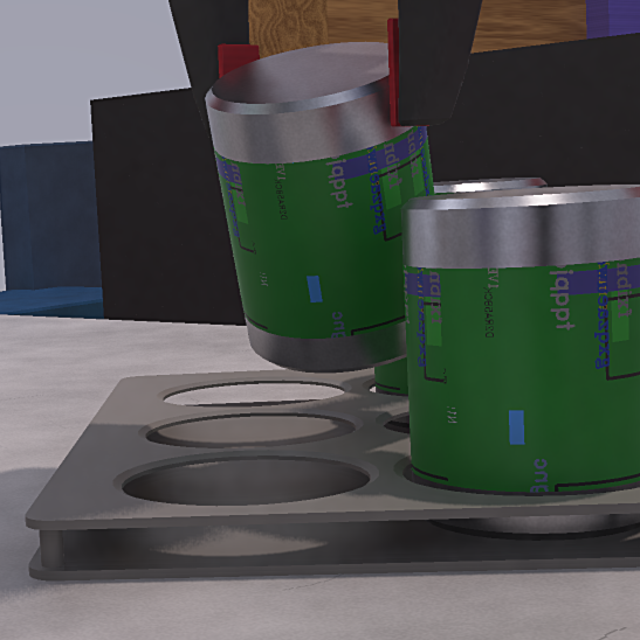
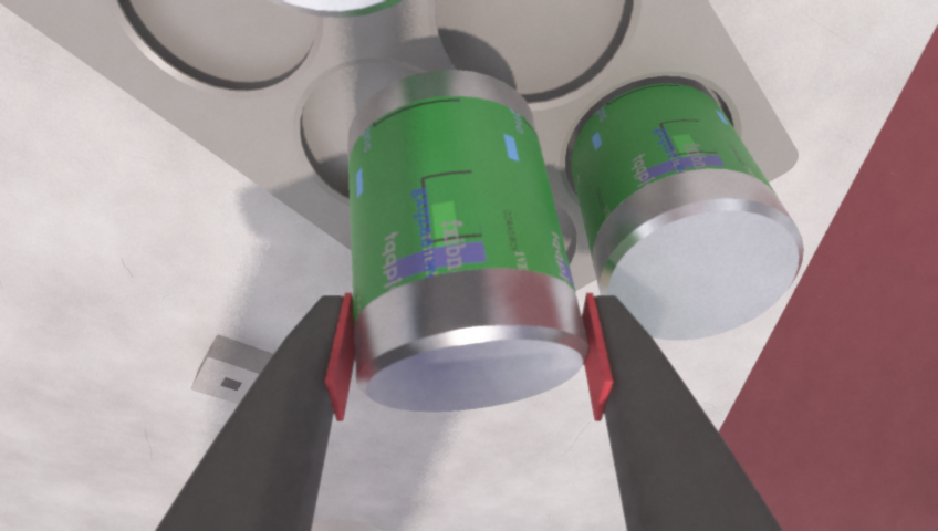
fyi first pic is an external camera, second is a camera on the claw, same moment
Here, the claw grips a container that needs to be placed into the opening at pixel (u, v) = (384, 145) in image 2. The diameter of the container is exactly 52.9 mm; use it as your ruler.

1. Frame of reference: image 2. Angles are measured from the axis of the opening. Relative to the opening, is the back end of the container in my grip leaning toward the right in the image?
Yes
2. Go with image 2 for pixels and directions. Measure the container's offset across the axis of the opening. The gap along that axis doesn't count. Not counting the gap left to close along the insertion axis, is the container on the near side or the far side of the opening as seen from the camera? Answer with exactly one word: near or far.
near
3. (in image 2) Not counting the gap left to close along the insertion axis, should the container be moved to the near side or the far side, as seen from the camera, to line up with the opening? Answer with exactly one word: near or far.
far
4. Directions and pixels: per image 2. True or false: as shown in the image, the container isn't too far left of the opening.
True
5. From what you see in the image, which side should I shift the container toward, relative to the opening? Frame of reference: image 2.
The left
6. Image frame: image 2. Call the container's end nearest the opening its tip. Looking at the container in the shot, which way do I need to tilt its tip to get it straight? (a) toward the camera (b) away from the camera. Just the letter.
b
